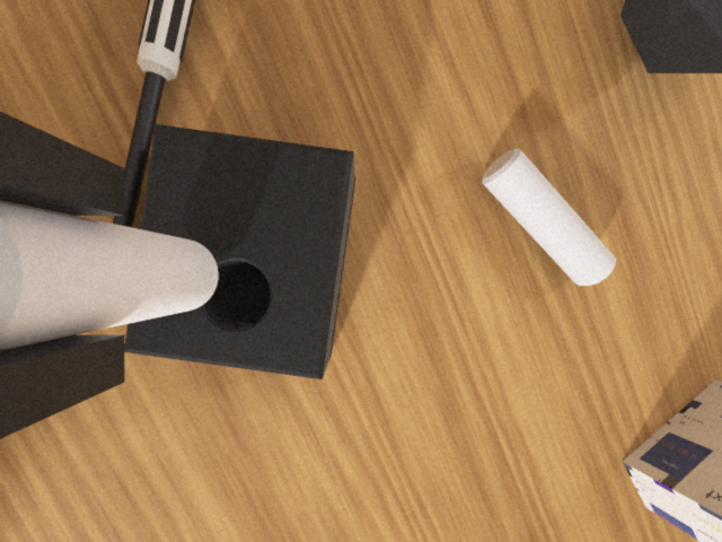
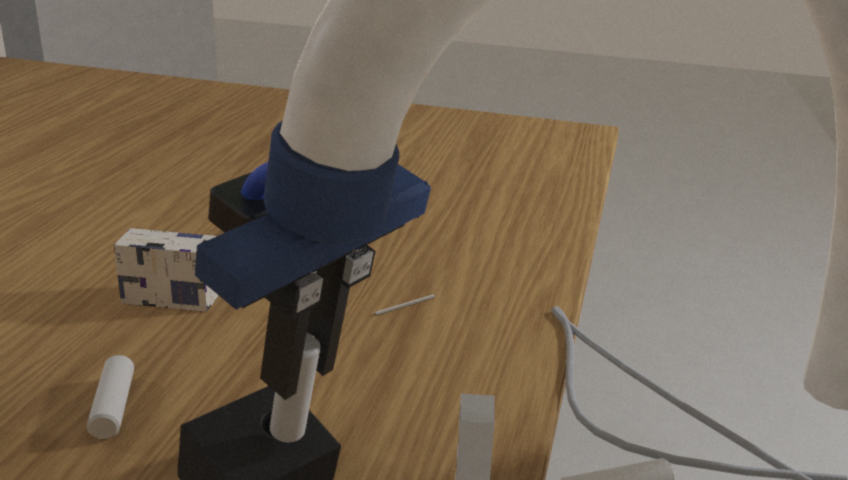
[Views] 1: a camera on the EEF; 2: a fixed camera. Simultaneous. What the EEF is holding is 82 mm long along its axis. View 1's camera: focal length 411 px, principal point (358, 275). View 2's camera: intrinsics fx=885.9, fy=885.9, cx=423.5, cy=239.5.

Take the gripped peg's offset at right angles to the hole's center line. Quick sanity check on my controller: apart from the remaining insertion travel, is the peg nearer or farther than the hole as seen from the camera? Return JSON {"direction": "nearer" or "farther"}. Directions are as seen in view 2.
{"direction": "nearer"}
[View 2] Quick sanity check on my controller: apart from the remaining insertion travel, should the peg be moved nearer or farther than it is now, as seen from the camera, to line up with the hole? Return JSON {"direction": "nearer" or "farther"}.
{"direction": "farther"}
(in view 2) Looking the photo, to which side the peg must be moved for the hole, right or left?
Left
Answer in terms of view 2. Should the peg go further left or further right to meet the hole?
left
